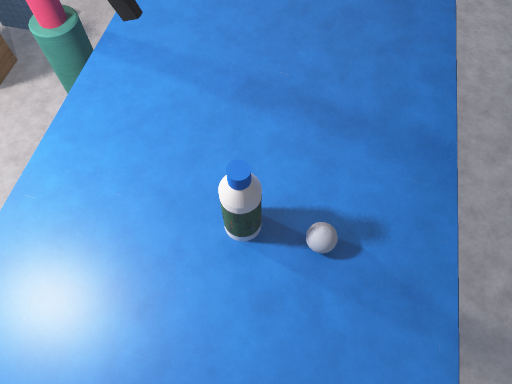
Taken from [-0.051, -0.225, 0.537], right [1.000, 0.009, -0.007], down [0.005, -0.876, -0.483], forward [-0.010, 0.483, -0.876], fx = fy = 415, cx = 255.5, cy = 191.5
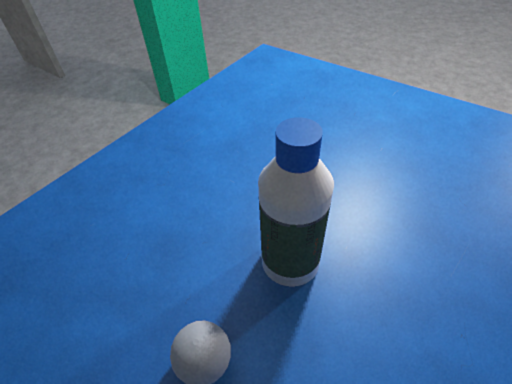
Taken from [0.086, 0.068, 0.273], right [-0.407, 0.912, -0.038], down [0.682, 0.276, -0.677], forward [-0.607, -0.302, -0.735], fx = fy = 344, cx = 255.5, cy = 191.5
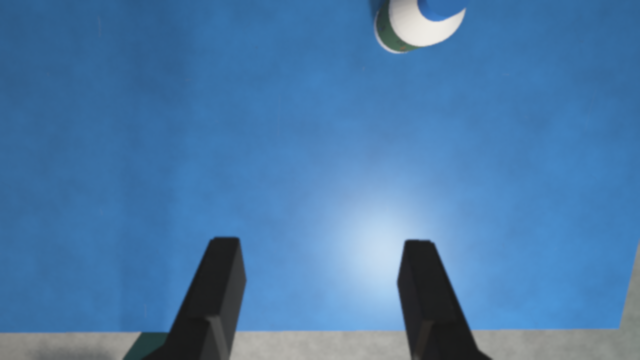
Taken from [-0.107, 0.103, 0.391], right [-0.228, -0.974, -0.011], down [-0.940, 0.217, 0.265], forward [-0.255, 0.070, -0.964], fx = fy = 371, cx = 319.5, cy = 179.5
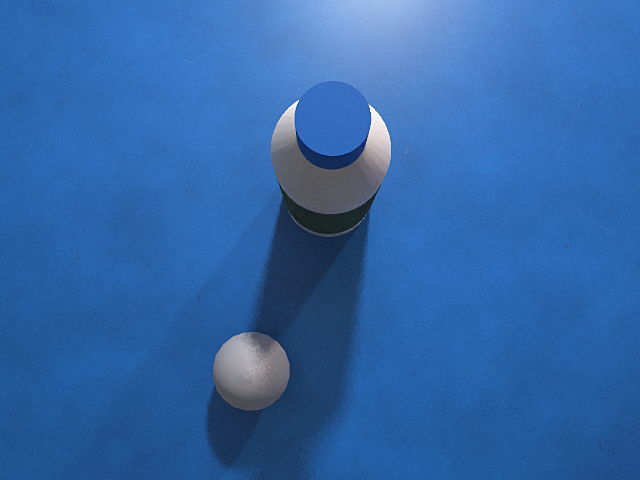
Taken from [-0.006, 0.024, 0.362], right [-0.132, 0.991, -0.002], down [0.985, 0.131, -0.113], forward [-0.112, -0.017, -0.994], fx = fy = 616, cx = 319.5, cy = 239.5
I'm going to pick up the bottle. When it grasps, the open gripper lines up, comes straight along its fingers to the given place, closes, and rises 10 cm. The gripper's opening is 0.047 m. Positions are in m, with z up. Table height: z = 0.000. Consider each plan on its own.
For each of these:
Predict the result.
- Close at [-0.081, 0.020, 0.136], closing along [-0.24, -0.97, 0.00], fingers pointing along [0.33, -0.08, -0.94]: It's held firmly, and lifts cleanly.
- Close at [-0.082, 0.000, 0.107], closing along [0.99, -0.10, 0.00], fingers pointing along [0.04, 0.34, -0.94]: It slips out of the fingers as they lift.
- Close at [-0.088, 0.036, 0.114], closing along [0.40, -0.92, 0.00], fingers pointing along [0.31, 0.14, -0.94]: A finger hits the bottle on the way in.
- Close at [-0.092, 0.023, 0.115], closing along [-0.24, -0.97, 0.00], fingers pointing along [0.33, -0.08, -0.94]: It slips out of the fingers as they lift.
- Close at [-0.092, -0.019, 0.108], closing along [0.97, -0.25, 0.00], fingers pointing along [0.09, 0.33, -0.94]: The fingers miss it, and close on air.
